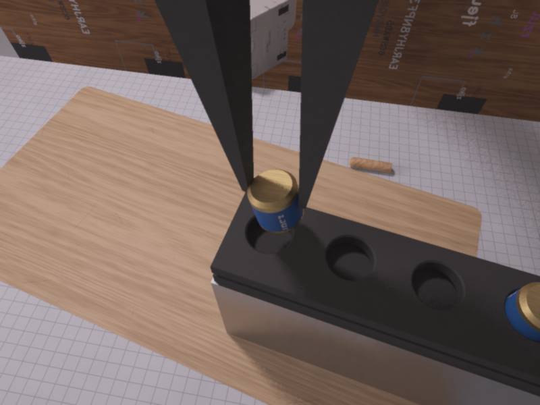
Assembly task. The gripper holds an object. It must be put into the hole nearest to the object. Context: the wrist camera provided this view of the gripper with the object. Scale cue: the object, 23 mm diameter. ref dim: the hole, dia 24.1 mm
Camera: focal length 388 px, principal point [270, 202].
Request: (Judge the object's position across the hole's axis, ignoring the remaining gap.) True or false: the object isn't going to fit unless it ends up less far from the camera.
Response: True
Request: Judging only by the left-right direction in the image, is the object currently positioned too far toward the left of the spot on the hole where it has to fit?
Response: No
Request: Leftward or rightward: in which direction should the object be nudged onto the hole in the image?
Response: Leftward
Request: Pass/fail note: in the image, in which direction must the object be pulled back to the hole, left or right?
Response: Left
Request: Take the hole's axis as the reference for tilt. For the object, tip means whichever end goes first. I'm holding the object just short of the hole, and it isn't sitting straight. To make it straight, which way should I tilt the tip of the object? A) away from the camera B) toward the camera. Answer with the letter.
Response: A
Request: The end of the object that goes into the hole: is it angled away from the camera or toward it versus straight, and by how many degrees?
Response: Toward the camera, 3°
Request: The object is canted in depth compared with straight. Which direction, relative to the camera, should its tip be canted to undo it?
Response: Away from the camera
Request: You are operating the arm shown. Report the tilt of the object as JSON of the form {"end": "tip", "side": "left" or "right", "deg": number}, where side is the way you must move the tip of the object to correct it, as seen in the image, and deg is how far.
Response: {"end": "tip", "side": "left", "deg": 13}
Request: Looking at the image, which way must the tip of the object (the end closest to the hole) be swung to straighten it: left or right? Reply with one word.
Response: left
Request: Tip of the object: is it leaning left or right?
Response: Right.
